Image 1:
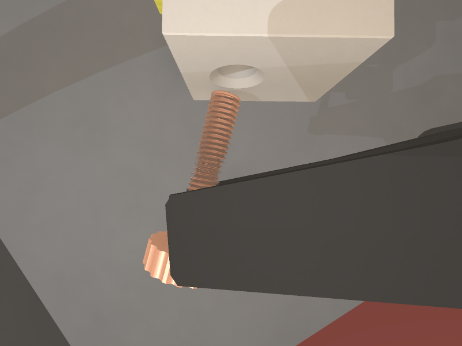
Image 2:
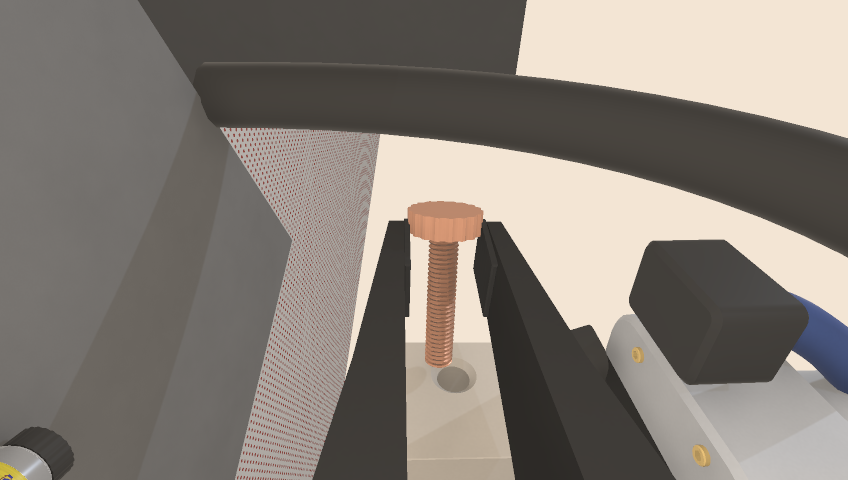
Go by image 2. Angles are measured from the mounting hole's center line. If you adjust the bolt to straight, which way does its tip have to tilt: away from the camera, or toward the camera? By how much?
Away from the camera, 13 degrees

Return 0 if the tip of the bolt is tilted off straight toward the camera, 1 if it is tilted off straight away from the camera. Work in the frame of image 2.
0

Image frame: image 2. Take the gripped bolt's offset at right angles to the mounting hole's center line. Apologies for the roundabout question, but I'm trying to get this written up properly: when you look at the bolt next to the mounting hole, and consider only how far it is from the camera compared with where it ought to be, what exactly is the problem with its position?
It's too far from the camera

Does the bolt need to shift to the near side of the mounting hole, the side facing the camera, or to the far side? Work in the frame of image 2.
near

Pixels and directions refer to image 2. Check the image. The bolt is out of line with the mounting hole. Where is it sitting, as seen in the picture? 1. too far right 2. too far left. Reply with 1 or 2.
2

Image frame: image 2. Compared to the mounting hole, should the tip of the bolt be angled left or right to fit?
Left.
